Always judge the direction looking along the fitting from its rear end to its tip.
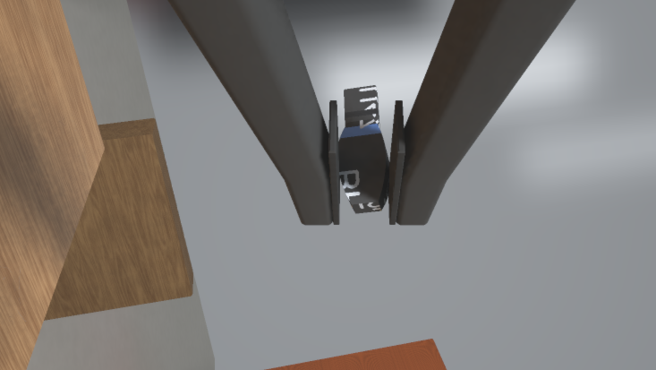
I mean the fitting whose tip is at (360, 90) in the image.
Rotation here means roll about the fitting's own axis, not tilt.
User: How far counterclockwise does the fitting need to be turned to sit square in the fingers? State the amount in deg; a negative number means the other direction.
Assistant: -10.3
